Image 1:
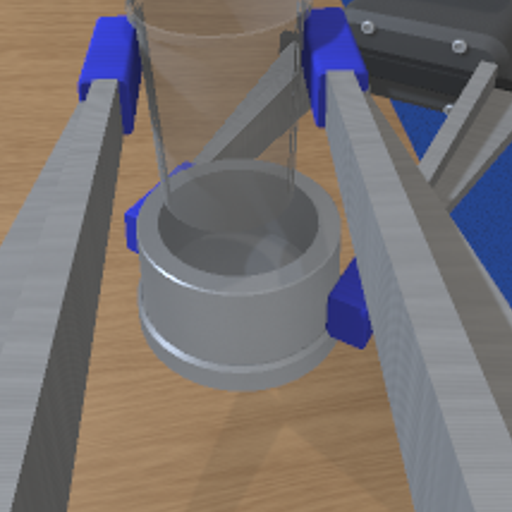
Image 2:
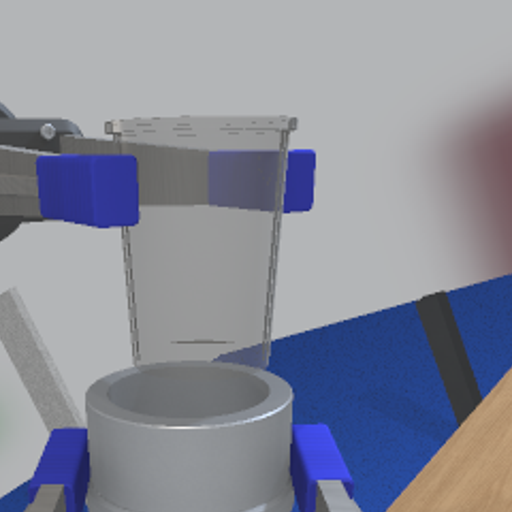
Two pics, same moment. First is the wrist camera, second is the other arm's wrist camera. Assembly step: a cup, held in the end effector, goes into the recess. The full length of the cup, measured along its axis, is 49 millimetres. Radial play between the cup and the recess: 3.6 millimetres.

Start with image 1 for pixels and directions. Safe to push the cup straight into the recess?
Yes. It's lined up and straight, so push it straight in.
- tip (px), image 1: [227, 188]
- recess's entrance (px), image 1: [237, 218]
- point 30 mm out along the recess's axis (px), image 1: [234, 110]
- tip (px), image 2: [200, 360]
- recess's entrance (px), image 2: [188, 389]
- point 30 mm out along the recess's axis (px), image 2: [186, 257]
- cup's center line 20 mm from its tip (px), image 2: [200, 271]
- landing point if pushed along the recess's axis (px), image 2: [200, 390]
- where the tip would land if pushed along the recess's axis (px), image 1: [228, 212]

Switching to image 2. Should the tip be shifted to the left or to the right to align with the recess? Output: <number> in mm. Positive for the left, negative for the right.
3

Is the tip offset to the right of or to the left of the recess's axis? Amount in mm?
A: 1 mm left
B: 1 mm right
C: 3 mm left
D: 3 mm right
D

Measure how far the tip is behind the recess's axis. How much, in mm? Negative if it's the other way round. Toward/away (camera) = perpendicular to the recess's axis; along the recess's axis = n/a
-1
